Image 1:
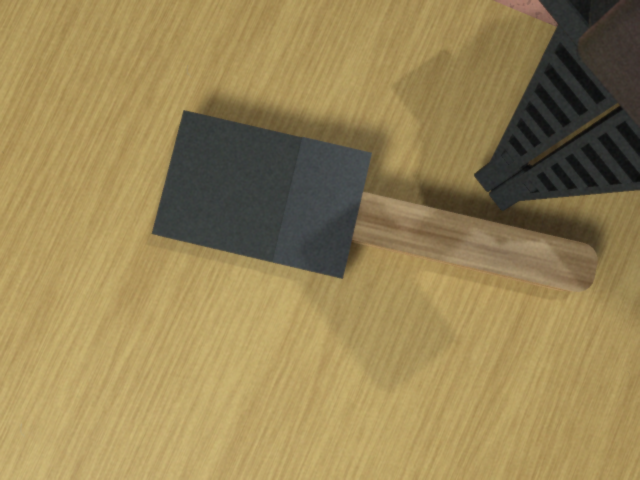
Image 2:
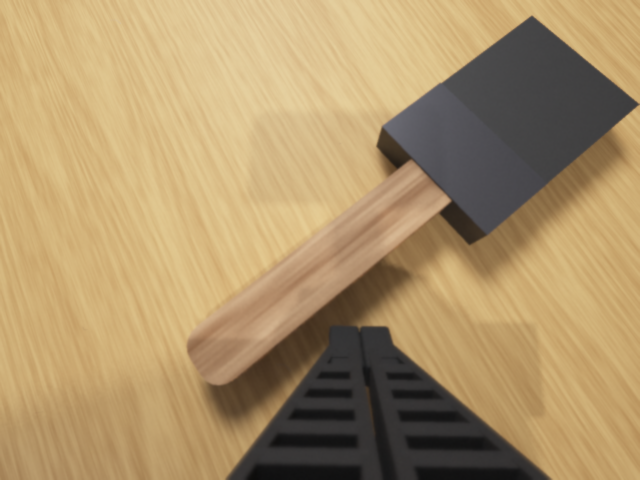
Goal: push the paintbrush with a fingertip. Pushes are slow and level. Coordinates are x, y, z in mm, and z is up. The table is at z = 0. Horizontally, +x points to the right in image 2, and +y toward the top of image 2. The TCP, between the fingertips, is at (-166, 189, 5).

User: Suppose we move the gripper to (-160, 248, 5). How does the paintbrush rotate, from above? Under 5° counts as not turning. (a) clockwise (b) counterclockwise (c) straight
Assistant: a

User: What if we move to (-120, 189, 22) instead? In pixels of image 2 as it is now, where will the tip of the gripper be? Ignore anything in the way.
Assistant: (549, 337)

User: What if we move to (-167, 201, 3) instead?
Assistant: (355, 297)
